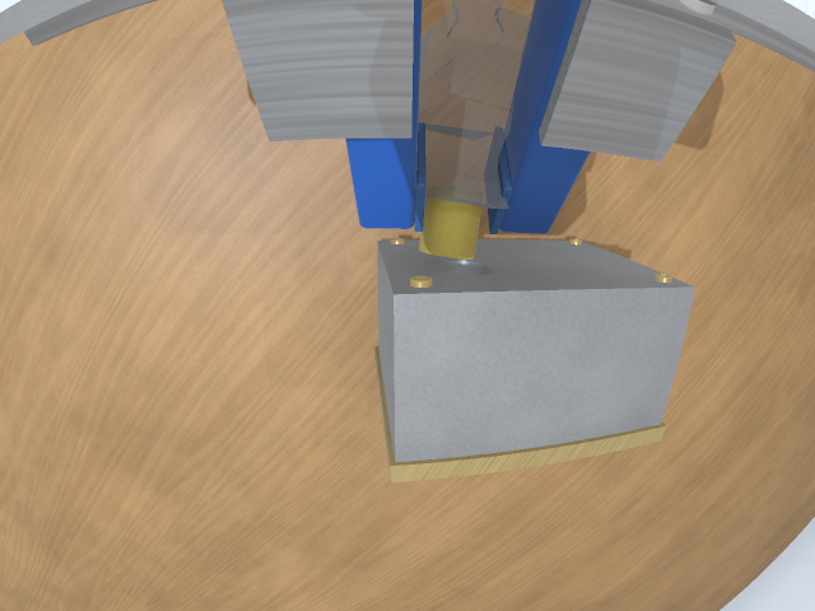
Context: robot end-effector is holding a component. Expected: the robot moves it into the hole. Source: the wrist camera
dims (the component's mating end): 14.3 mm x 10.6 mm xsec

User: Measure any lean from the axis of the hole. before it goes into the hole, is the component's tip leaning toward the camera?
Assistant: yes
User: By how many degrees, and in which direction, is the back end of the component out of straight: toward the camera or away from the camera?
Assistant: 9°, away from the camera
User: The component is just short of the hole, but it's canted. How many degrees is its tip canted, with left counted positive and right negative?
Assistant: +6°
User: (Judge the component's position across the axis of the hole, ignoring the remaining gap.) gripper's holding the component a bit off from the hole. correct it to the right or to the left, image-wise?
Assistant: to the right
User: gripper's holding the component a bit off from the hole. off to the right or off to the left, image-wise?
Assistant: to the left
